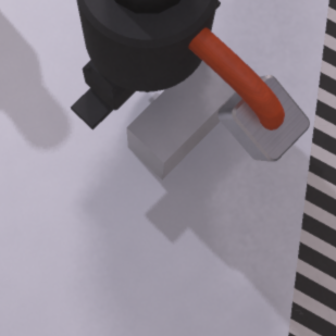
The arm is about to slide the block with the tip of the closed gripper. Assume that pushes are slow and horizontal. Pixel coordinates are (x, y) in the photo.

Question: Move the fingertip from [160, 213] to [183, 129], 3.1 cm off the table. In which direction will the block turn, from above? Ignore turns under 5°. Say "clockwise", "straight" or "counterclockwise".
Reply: clockwise
